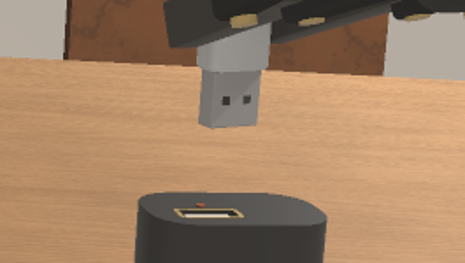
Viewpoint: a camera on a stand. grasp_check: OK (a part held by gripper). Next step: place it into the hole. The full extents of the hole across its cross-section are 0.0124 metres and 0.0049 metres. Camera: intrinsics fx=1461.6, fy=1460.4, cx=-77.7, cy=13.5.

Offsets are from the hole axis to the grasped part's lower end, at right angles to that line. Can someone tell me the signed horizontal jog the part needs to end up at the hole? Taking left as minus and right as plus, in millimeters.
-2.5 mm
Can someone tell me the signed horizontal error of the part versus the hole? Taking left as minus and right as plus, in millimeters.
+2.5 mm
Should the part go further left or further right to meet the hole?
left
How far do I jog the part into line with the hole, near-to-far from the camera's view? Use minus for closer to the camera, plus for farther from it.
+6.6 mm
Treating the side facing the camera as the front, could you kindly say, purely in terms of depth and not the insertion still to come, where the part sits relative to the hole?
In front of it
